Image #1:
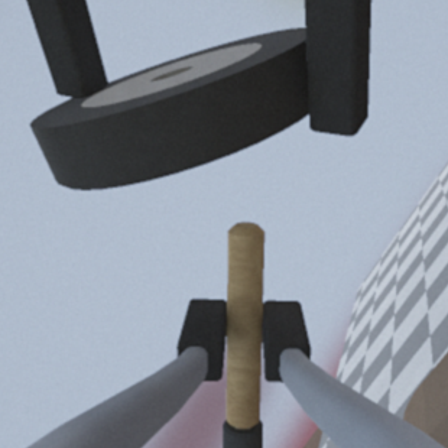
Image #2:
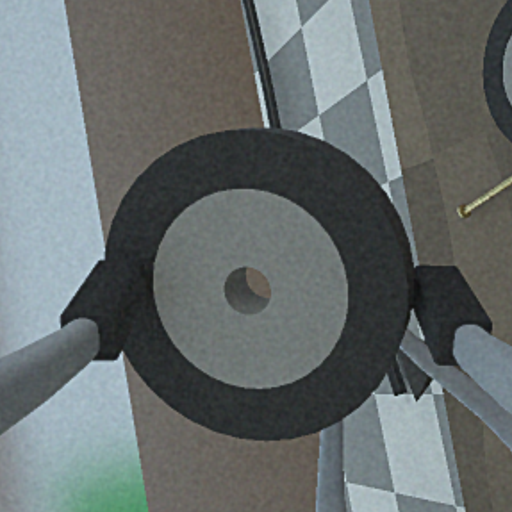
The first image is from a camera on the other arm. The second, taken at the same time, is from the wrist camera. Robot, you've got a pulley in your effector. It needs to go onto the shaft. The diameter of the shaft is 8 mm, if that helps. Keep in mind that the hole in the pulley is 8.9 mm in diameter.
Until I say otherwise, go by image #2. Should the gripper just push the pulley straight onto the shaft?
No. Swing the pulley's tail end 13° to the right and 14° toward the top of the picture, pivoting on its leading end. Shift the pulley 11.0 mm to the right and 3.7 mm toward the top of the picture. Then slide it straight on.
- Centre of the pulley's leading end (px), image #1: (191, 131)
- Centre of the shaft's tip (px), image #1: (246, 224)
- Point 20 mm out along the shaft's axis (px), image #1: (248, 129)
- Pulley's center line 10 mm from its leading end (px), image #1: (175, 83)
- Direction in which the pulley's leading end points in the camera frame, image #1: [0.28, 0.86, 0.42]
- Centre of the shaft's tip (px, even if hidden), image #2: (323, 261)
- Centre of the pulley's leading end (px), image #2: (267, 276)
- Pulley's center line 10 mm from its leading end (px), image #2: (250, 288)
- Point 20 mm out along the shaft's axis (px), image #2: (323, 256)
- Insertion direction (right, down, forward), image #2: [0.03, 0.07, 1.00]
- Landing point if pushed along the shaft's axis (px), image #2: (274, 278)
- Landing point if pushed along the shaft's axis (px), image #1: (193, 222)
